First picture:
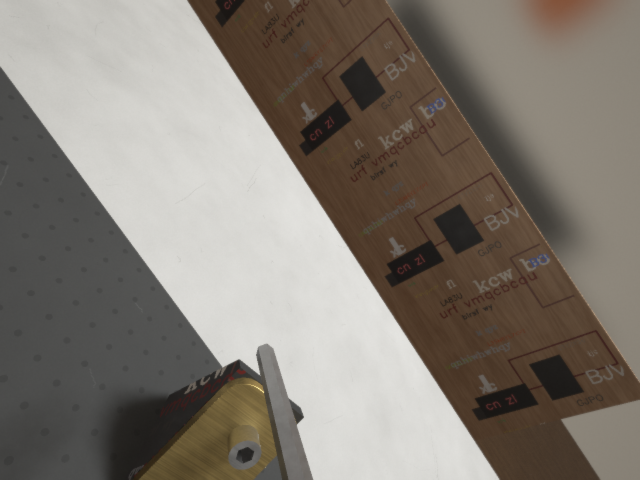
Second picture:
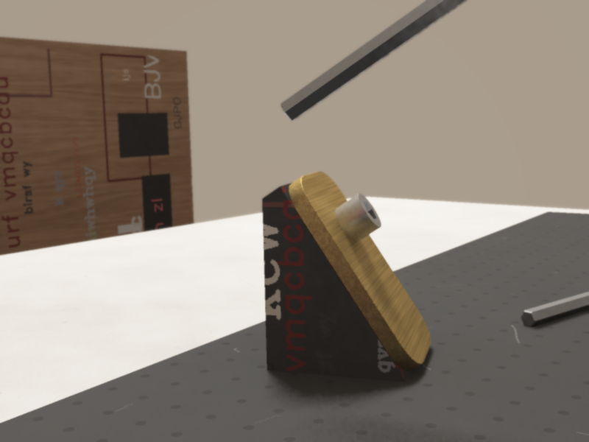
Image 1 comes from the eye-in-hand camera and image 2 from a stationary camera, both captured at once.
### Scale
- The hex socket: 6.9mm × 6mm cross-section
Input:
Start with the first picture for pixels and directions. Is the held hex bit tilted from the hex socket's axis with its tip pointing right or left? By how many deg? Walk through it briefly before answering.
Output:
Tip at [264, 351]
50 mm back along its center line: [294, 468]
If it were straight, that would be at [297, 465]
The difference has a component of 3.5 px left
At about 4.77 px/mm, that's 3.5 / 4.77 = 0.7 mm
Its tail end leans asin(0.7 / 50) = 1° that way, so its tip points right
=> right, 1°

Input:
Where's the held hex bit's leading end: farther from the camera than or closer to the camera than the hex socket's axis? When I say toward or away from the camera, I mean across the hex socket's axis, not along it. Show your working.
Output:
The first picture: tip at [264, 351], hex socket at [245, 455]
The second picture: tip at [287, 112], hex socket at [370, 210]
Let g be the gap along the axis, d the offset away from the first picture's camera, and s the offset to the right in the first picture
s ≈ 13.0 mm
In the first picture it looks -28.7 mm out along the axis: 0.66 g + 0.75 d - 0.05 s = -28.7
In the second picture it looks -4.3 mm out along the axis: 0.97 g + 0.19 d + 0.14 s = -4.3
Solving: g = 1.2 mm, d = -38.5 mm
=> closer
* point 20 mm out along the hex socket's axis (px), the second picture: [428, 172]
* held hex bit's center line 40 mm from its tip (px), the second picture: [417, 21]
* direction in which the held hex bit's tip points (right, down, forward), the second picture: [-0.80, 0.51, 0.32]
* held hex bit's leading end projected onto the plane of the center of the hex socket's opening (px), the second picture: [283, 115]
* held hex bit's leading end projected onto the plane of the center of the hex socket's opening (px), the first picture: [264, 349]
